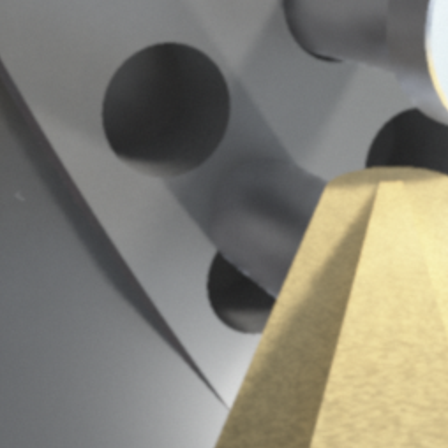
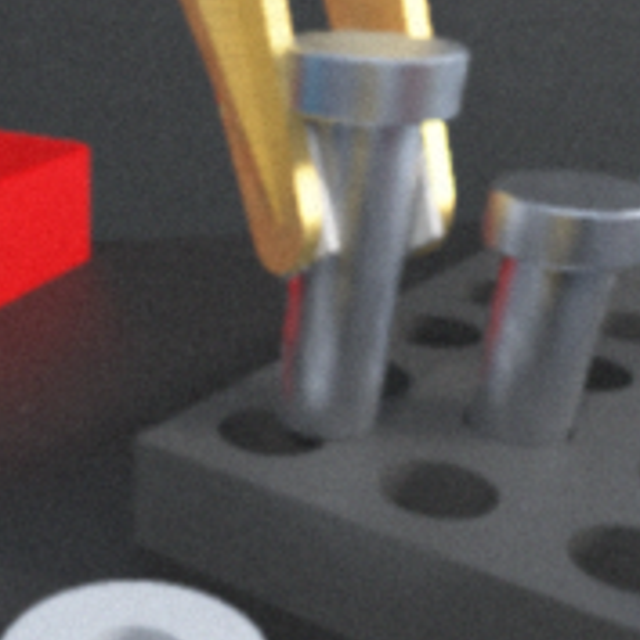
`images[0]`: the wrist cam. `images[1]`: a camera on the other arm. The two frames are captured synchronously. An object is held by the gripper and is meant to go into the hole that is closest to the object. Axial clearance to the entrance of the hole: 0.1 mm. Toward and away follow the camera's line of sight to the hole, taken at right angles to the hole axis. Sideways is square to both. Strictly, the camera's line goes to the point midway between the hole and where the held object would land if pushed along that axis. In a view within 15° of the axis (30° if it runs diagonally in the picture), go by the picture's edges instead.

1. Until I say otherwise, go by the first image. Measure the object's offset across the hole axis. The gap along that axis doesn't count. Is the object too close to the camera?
Yes.

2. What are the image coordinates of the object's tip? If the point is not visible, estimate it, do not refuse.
(261, 212)

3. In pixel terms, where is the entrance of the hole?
(264, 277)

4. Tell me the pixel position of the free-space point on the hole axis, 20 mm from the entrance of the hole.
(318, 318)

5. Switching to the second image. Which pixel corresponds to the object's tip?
(325, 420)

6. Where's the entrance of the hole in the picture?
(272, 431)

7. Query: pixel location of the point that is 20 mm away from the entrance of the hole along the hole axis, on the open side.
(282, 338)

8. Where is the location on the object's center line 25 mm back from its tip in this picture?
(340, 304)

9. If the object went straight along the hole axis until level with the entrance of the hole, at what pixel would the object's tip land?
(325, 420)

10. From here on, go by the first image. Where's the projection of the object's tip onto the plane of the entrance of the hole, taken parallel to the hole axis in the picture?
(261, 212)

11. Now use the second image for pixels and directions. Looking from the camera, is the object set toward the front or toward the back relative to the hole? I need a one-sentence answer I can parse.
It is set toward the back.

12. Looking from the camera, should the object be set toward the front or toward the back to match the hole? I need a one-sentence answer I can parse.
It should be set toward the front.

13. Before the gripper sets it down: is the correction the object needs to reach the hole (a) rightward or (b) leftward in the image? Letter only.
b

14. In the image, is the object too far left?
No

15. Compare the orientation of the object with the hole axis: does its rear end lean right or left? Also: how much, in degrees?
0 deg
